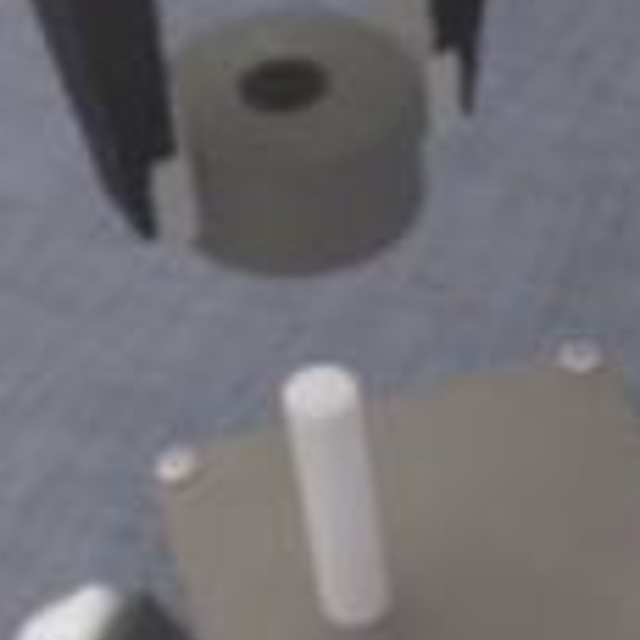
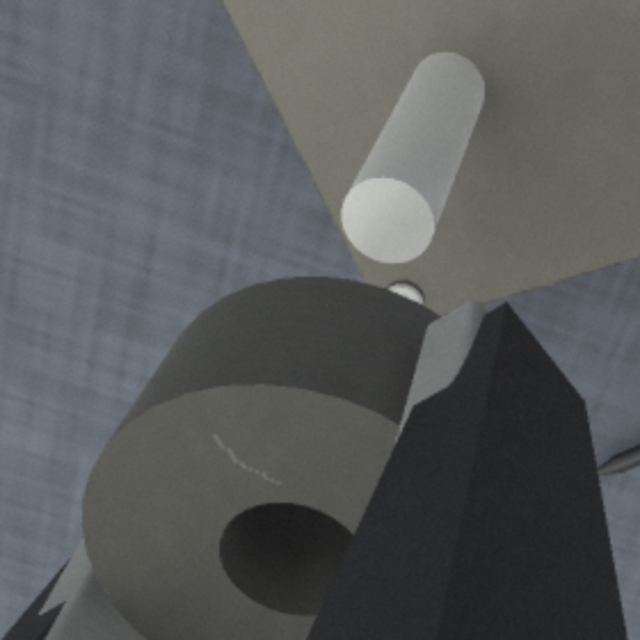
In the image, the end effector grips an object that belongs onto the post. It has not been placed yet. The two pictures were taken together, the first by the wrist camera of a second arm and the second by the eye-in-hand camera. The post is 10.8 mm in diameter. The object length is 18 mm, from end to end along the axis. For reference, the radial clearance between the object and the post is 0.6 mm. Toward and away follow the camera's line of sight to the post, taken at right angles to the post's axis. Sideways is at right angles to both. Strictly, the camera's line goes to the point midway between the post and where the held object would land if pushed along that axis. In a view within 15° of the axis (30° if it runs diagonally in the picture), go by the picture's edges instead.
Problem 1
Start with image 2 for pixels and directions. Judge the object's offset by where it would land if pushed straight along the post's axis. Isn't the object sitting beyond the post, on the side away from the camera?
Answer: Yes
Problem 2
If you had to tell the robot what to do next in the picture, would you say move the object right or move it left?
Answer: I'd say move it left.
